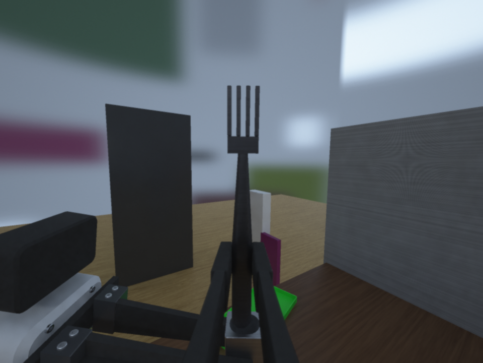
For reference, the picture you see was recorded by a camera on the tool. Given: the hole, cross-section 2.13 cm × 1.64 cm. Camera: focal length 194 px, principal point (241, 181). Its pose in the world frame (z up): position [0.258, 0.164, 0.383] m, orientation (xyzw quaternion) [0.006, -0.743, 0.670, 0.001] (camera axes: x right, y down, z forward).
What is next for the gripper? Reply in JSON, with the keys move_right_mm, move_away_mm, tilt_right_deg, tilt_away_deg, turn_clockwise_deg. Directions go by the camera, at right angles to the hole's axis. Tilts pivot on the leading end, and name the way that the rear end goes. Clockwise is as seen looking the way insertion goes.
{"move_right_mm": 2.2, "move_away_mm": 1.9, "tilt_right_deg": 0, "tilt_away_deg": 0, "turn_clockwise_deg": 0}
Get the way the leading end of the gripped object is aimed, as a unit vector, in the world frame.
[0.00, -0.05, -1.00]
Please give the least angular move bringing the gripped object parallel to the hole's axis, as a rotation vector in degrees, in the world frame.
[0, 0, 0]
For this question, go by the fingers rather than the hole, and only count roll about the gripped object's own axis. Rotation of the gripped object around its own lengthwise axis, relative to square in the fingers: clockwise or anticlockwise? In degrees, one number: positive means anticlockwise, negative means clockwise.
0
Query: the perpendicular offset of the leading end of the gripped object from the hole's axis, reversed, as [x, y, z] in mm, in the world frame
[-2.2, -1.8, 0.1]
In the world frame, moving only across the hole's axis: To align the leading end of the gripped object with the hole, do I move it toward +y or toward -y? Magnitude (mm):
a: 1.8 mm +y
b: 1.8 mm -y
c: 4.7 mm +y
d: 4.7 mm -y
b
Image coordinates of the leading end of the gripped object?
(241, 324)
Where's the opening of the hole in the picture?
(244, 323)
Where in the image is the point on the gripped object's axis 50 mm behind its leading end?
(241, 258)
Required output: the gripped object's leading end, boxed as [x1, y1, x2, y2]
[235, 321, 247, 328]
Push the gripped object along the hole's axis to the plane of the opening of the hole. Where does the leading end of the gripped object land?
(241, 325)
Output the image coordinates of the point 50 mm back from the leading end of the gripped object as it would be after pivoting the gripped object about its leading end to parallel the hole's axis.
(242, 258)
